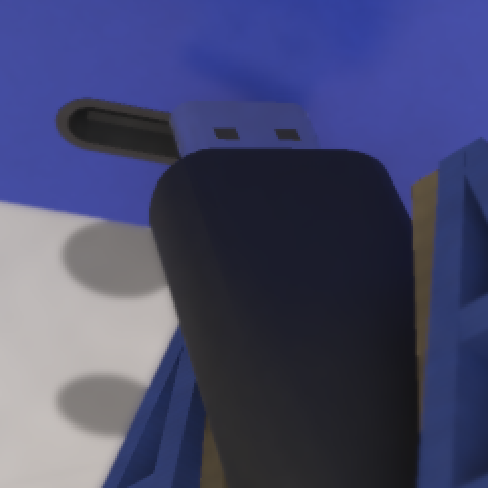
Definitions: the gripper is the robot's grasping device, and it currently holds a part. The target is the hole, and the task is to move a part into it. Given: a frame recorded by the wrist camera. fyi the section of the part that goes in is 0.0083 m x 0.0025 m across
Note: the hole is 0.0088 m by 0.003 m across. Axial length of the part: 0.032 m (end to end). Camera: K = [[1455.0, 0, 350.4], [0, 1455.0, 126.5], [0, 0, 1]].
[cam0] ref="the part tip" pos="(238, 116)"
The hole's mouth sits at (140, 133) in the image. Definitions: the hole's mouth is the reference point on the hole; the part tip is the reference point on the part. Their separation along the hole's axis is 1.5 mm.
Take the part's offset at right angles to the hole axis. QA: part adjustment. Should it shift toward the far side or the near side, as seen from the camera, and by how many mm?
Far side, 3.9 mm

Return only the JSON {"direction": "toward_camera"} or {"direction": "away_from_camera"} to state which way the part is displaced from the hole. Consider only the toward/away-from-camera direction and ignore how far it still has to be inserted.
{"direction": "toward_camera"}

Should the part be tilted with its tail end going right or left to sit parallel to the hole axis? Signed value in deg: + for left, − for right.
17

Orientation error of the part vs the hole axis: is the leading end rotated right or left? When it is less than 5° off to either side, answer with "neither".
left

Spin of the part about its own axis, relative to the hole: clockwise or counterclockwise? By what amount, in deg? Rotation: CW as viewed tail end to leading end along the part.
2° clockwise

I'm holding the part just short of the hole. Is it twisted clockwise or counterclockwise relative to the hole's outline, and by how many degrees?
Clockwise, 2 degrees.

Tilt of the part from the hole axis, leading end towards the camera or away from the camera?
away

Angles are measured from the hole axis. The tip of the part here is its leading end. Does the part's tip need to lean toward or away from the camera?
It needs to lean toward the camera.

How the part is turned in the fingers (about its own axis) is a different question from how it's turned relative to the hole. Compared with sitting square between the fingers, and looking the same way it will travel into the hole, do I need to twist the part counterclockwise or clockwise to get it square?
clockwise

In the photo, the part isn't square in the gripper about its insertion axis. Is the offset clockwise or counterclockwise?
Counterclockwise

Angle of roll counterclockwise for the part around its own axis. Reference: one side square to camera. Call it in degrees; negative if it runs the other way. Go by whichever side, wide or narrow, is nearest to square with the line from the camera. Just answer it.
-29

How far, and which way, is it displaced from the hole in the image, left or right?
5.6 mm right

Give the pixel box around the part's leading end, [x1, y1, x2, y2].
[168, 97, 305, 133]

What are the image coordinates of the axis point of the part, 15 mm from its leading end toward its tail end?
(309, 295)

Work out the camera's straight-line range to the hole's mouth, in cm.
8.9 cm

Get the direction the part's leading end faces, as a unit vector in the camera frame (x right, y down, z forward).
[-0.30, -0.61, 0.73]
